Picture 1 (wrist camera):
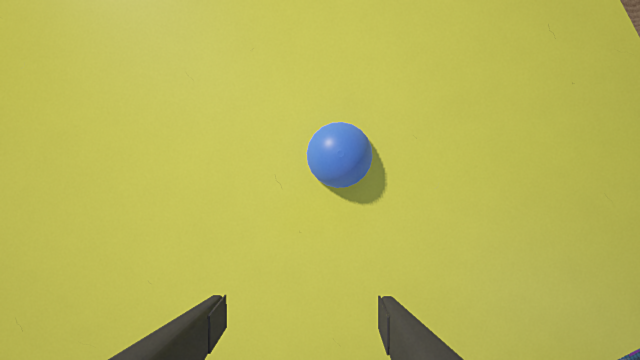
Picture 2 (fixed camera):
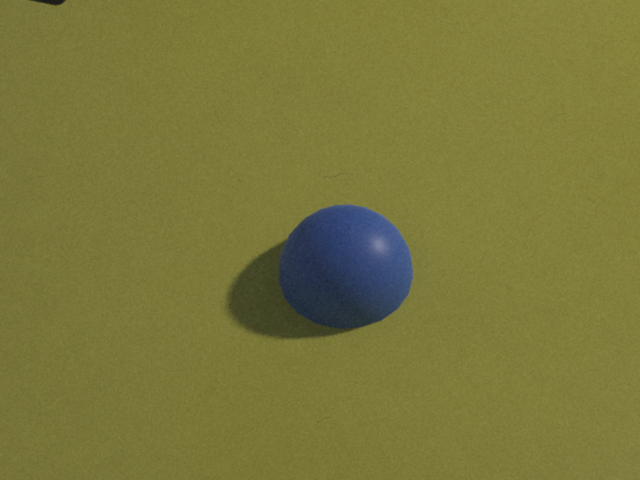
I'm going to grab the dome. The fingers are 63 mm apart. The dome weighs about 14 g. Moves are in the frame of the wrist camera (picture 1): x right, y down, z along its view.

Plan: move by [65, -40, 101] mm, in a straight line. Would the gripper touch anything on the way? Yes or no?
Yes

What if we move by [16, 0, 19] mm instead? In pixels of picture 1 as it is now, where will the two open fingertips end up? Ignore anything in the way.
[272, 295] and [406, 296]
